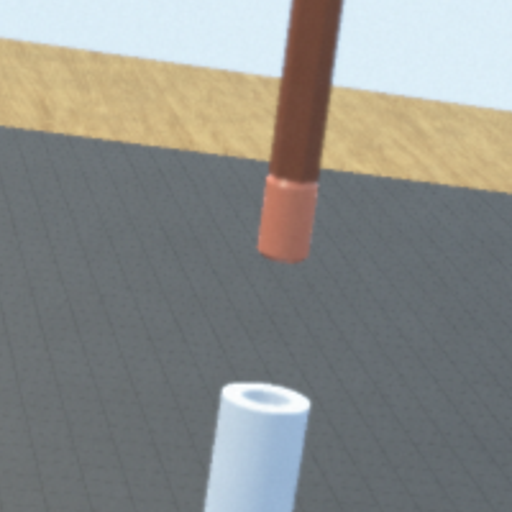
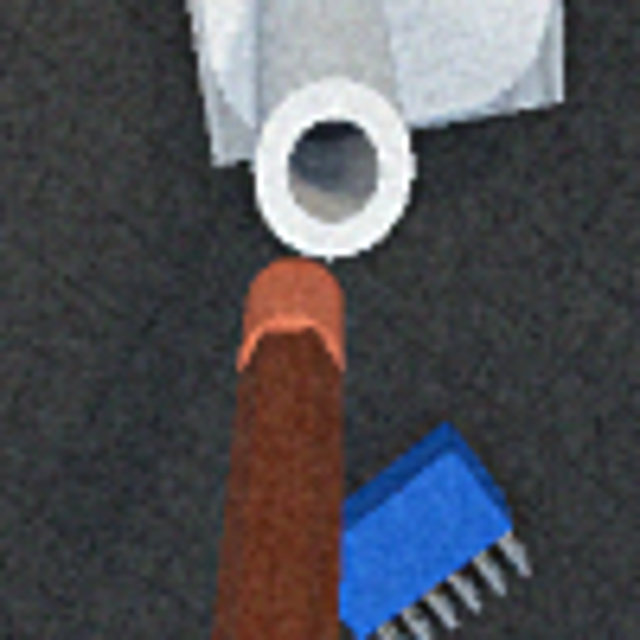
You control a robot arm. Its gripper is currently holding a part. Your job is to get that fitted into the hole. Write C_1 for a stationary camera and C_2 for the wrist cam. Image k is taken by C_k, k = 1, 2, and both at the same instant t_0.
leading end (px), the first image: [282, 256]
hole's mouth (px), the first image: [266, 397]
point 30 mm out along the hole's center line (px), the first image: [290, 238]
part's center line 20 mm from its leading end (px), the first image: [297, 146]
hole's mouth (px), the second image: [333, 171]
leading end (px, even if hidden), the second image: [294, 306]
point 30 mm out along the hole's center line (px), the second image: [343, 285]
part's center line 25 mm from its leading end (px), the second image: [287, 431]
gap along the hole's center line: 27.7 mm
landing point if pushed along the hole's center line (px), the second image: [290, 201]
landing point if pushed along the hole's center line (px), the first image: [259, 404]

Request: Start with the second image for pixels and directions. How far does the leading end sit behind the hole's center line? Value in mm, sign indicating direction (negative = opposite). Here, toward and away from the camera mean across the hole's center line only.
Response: 2.2

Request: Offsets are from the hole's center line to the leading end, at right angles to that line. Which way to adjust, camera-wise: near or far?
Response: Near.

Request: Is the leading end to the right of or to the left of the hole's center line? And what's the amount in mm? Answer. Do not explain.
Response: 4.5 mm left

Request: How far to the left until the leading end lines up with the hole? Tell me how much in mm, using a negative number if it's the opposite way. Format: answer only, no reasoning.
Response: -4.5

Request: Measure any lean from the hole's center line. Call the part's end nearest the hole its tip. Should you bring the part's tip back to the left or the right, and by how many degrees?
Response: The left, 2°

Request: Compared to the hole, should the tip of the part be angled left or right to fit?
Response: Left.

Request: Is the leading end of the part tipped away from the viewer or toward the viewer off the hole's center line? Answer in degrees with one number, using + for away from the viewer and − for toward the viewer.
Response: -1
